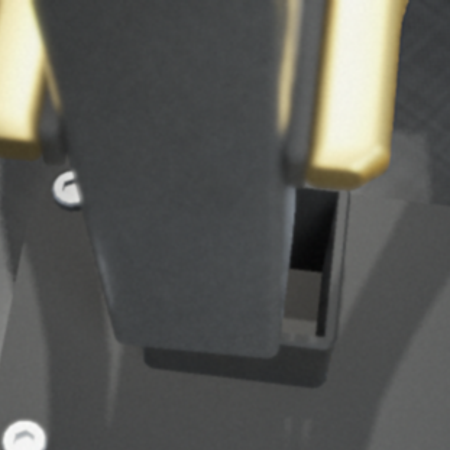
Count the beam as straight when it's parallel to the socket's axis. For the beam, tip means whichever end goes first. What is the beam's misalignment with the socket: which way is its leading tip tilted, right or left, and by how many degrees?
Right, 3.7 degrees

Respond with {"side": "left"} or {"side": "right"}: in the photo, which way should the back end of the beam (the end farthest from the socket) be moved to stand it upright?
{"side": "right"}

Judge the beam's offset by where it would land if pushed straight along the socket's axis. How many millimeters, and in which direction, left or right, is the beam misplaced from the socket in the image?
5.1 mm, left

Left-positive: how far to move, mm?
-5.1 mm

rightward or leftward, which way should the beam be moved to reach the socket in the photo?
rightward

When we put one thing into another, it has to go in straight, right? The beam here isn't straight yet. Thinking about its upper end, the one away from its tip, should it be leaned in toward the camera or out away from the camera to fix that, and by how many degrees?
Out away from the camera, 2.6 degrees.

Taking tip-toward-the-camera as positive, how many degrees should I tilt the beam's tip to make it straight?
2.6 degrees

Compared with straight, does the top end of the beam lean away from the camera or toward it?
toward

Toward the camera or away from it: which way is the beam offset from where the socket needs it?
Toward

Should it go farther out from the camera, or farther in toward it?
Farther out from the camera, 5.8 mm.

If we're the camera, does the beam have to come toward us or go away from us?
away from us
